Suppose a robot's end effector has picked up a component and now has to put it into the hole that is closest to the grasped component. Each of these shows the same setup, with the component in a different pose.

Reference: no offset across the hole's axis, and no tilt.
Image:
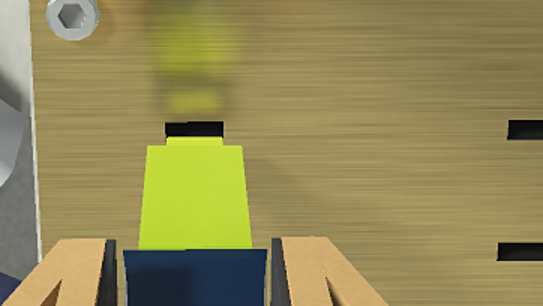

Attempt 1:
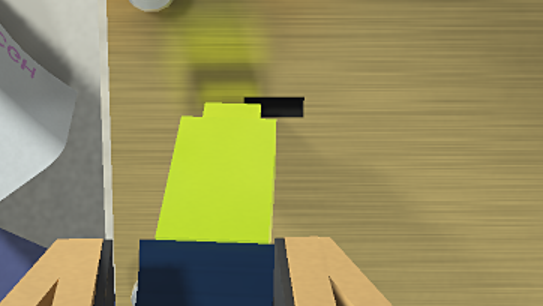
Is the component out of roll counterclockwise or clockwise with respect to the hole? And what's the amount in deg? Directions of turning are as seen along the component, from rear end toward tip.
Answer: 0.0°
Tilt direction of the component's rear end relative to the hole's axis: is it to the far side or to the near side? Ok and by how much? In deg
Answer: far side, 4.5°
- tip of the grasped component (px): (233, 111)
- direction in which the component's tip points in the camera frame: [0.07, -0.43, 0.90]
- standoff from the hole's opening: 0.5 mm

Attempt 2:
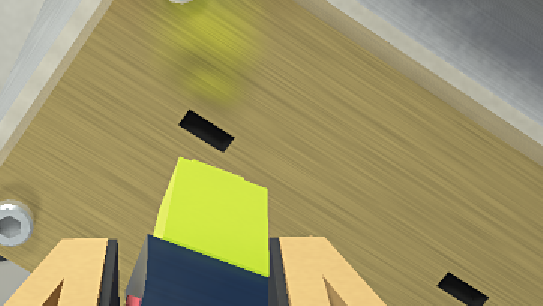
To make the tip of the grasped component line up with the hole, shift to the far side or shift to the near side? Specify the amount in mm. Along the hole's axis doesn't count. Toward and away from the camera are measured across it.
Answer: near side, 0.8 mm
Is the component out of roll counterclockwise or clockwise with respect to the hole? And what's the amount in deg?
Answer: counterclockwise, 13.9°
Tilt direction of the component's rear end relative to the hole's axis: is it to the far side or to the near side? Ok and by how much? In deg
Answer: near side, 6.1°
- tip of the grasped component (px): (215, 176)
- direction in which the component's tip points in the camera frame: [0.03, -0.25, 0.97]
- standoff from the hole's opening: 13.4 mm

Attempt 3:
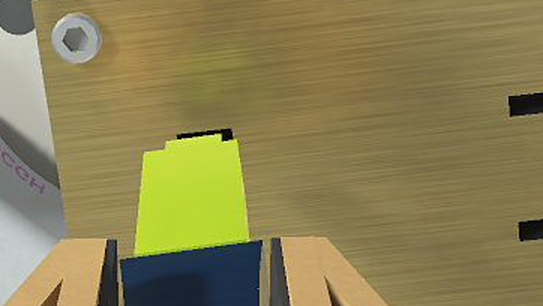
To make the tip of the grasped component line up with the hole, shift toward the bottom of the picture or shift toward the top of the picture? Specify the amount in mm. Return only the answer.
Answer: down, 2.3 mm
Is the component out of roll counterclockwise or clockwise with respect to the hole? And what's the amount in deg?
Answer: counterclockwise, 0.7°
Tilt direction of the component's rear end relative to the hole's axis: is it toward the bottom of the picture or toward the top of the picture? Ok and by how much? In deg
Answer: down, 7.3°
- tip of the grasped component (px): (194, 145)
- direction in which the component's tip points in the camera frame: [-0.02, -0.33, 0.94]
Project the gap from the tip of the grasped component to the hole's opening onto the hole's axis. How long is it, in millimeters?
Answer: Hard to tell when looking along the axis: probably 9 to 27 mm. A side view would help.

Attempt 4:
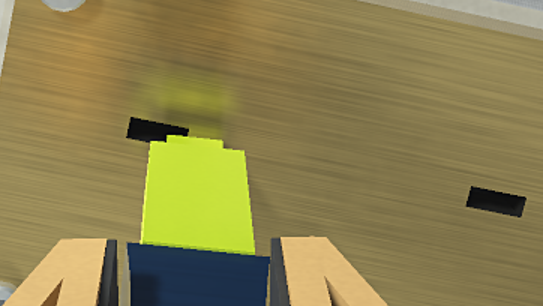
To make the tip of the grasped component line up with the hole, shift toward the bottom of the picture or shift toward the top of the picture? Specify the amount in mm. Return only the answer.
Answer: up, 1.6 mm
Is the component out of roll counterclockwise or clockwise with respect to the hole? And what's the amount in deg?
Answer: counterclockwise, 5.5°
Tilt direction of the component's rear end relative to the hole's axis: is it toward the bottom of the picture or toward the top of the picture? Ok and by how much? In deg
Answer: down, 6.9°
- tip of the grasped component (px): (193, 145)
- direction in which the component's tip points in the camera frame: [-0.02, -0.33, 0.94]
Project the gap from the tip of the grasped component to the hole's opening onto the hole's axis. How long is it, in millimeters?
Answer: Hard to tell when looking along the axis: probably 0 to 15 mm. A side view would help.

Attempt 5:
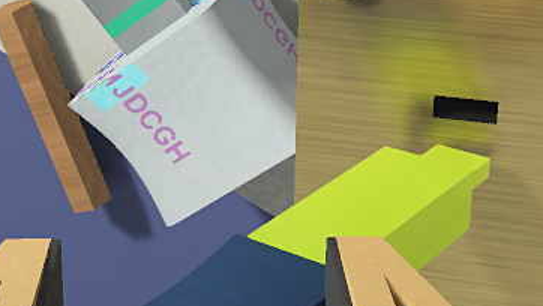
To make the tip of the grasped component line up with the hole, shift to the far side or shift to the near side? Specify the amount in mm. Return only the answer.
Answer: near side, 5.6 mm
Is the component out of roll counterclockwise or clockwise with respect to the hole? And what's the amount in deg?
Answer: 0.0°
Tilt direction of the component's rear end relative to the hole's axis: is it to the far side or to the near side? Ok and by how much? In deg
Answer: far side, 6.1°
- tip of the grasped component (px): (463, 159)
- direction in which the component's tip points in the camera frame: [0.61, -0.30, 0.73]
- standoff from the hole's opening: 1.3 mm

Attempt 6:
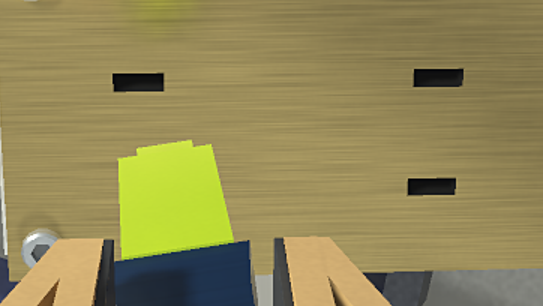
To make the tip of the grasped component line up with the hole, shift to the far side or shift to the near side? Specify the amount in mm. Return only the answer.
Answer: far side, 0.1 mm
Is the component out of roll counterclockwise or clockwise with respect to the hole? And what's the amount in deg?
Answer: counterclockwise, 7.5°
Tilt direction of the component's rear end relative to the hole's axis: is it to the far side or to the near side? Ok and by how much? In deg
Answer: near side, 0.6°
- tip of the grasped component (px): (165, 152)
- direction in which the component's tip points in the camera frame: [-0.09, -0.32, 0.94]
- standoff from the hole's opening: 28.1 mm
